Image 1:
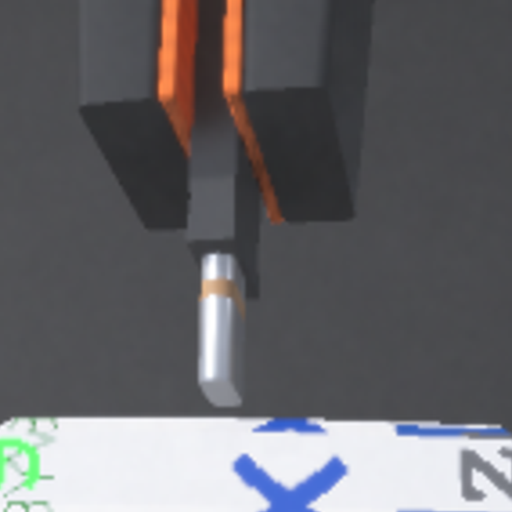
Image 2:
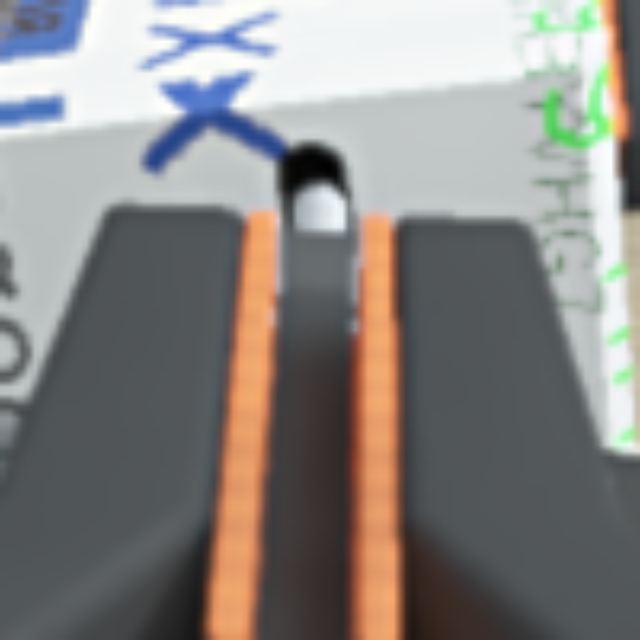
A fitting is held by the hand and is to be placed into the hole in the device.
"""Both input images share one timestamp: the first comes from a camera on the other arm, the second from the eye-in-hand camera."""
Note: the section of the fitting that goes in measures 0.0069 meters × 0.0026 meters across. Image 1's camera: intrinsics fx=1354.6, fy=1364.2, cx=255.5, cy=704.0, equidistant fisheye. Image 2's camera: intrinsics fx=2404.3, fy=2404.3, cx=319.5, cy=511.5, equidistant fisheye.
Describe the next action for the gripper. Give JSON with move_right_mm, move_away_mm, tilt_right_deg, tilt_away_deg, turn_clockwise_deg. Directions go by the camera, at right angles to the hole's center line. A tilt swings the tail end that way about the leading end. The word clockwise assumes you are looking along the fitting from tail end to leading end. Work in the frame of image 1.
{"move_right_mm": 0.2, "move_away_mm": 0.0, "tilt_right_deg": 0, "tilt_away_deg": 0, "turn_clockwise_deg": -9}

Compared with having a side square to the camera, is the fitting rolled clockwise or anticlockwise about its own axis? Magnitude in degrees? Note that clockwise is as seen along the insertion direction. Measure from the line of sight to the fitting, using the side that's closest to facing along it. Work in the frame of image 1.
11° clockwise
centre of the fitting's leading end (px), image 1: (221, 393)
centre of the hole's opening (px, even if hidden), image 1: (222, 443)
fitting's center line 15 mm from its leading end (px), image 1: (225, 214)
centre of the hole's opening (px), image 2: (316, 210)
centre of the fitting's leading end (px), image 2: (318, 244)
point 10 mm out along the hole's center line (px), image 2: (312, 300)
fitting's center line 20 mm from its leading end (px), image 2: (309, 449)
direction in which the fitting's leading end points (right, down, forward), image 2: [0.02, -0.55, 0.83]
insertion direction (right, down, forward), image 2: [0.02, -0.55, 0.83]
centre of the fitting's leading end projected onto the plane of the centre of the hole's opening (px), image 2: (319, 210)
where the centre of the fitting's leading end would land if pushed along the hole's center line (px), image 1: (219, 443)

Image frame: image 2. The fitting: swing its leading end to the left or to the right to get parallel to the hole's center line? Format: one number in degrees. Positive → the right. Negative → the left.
0
